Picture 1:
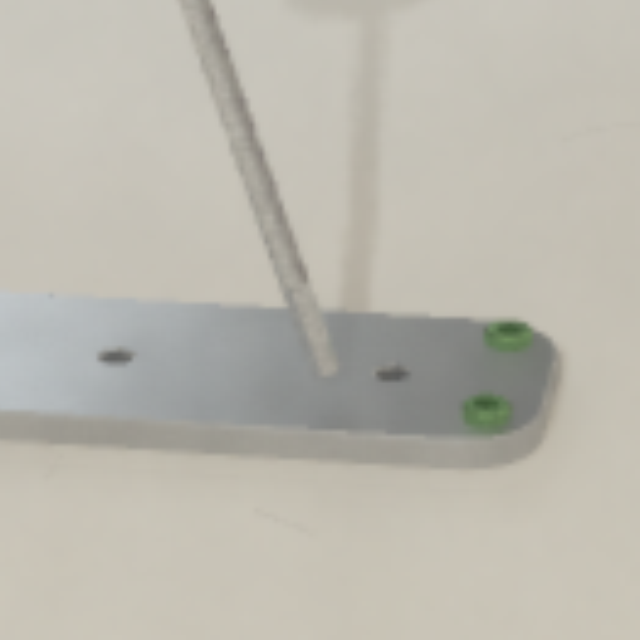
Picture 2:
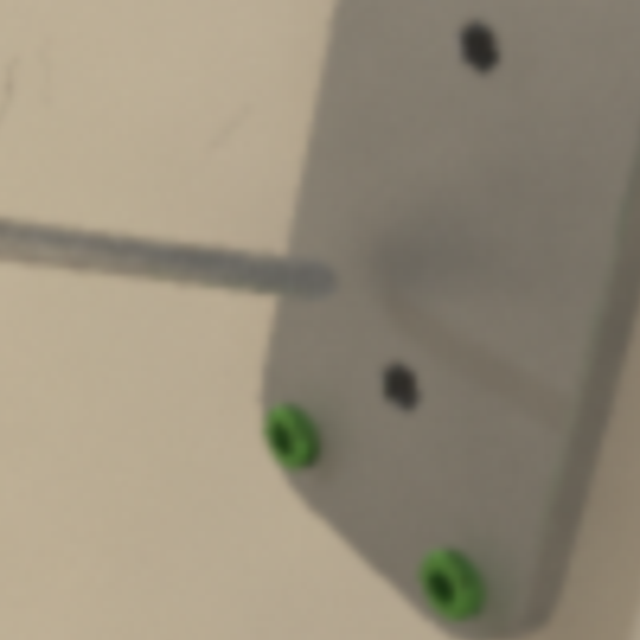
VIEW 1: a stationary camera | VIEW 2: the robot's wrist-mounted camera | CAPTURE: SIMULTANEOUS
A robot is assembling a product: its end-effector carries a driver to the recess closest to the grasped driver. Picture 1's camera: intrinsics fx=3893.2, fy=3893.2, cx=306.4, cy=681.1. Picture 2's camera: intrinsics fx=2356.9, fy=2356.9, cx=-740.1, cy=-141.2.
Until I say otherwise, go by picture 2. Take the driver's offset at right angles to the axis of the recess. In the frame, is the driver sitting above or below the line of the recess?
Above
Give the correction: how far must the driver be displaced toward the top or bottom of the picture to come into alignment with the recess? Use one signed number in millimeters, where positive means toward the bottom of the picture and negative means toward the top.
+8.6 mm
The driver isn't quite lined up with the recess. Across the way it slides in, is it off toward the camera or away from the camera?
away
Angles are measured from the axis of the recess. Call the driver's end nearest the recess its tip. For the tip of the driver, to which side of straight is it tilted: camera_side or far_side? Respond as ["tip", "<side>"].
["tip", "far_side"]
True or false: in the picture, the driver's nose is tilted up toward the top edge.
False
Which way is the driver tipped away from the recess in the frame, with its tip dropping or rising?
dropping
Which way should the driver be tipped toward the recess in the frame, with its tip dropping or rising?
rising
